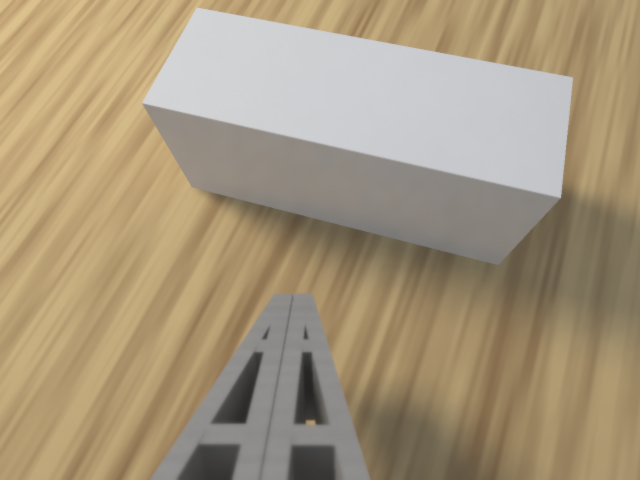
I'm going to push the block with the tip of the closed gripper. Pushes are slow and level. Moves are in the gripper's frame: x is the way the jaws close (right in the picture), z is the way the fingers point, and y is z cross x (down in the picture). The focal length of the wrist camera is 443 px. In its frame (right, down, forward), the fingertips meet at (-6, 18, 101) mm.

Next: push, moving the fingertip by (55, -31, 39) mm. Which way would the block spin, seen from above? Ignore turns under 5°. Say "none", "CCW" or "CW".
CCW

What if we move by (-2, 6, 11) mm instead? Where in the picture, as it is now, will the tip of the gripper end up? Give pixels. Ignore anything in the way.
(290, 312)

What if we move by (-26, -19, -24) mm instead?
(119, 321)
